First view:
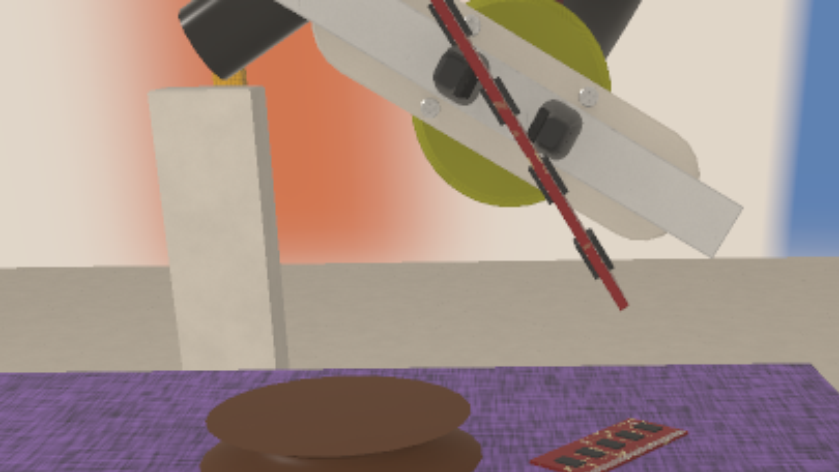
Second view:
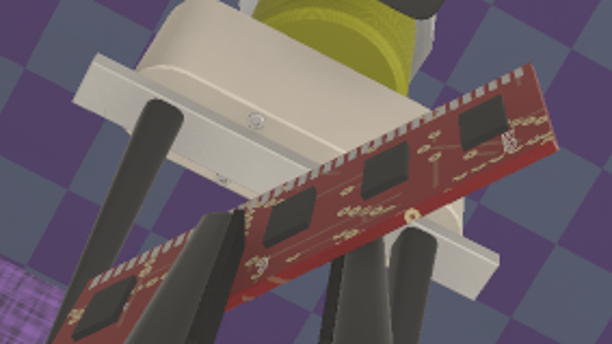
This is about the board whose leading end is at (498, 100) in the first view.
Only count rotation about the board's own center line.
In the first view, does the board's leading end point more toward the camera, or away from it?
toward

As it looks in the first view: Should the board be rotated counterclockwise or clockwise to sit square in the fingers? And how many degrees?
counterclockwise, 28 deg

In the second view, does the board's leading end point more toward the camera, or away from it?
away

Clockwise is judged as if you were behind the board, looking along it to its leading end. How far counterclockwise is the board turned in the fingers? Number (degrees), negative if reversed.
28

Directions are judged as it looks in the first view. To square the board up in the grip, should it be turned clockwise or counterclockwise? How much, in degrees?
counterclockwise, 28 deg
